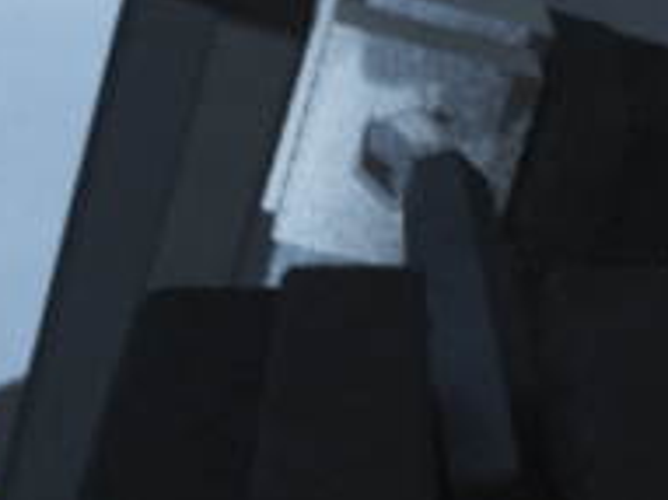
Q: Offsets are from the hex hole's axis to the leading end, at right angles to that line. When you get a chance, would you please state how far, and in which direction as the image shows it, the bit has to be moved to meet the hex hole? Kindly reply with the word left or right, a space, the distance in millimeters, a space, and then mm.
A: left 2.6 mm

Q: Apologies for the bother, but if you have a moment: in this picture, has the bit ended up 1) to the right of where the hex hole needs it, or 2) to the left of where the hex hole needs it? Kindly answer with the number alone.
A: 1

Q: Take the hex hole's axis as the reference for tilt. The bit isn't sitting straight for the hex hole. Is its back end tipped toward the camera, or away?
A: Toward

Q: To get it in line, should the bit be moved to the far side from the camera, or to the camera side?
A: To the far side from the camera, 1.0 mm.
